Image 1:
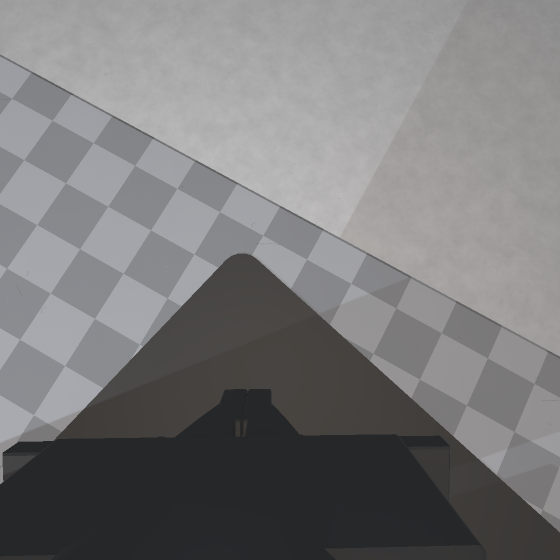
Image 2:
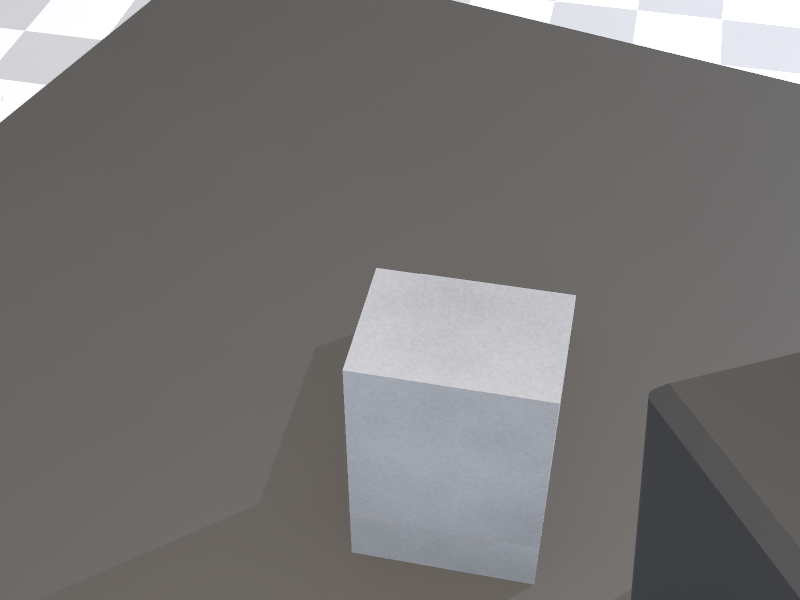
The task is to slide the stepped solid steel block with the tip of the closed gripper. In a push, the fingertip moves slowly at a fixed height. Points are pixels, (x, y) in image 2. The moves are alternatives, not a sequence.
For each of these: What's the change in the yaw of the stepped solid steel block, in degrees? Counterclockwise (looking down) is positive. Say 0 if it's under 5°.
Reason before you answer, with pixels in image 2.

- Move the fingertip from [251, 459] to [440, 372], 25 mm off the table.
Center of mass: [464, 412]
Looking along the push, its line passes 12 mm left of the center of mass.
Pushing on the left turns it clockwise.
Answer: -32

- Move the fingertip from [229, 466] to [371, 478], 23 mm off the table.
Center of mass: [464, 412]
Looking along the push, its line passes 20 mm right of the center of mass.
Pushing on the right turns it counterclockwise.
Answer: 17

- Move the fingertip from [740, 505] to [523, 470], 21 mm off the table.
Center of mass: [464, 412]
Looking along the push, its line passes 11 mm left of the center of mass.
Pushing on the left turns it clockwise.
Answer: -28

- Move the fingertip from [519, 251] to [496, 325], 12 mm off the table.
Center of mass: [464, 412]
Looking along the push, its line passes 1 mm right of the center of mass.
That leaves almost no lever to turn it.
Answer: 0

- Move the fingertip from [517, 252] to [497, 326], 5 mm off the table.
Center of mass: [464, 412]
Looking along the push, its line passes 1 mm right of the center of mass.
That leaves almost no lever to turn it.
Answer: 0
